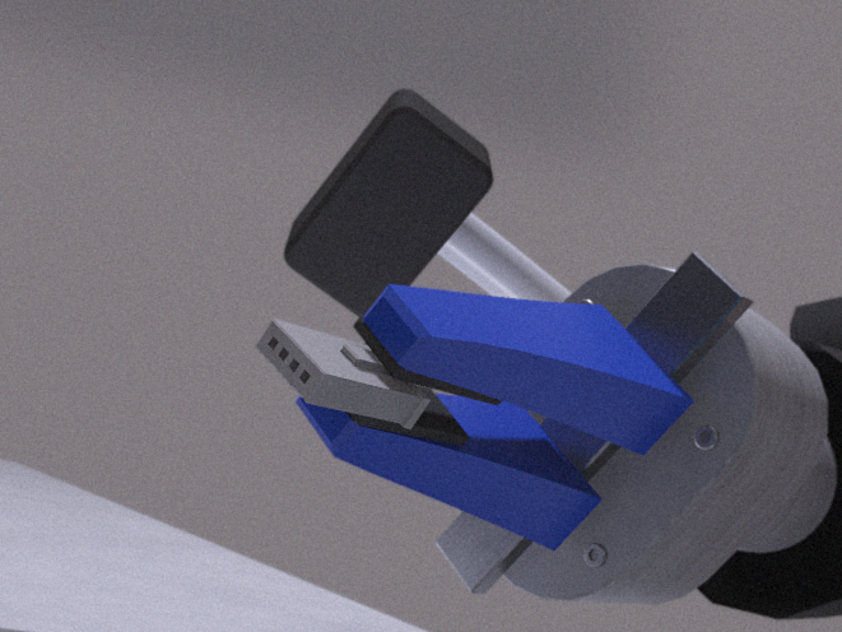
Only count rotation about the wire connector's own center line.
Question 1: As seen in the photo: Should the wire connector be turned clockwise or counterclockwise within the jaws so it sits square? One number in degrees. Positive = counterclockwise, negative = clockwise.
-7
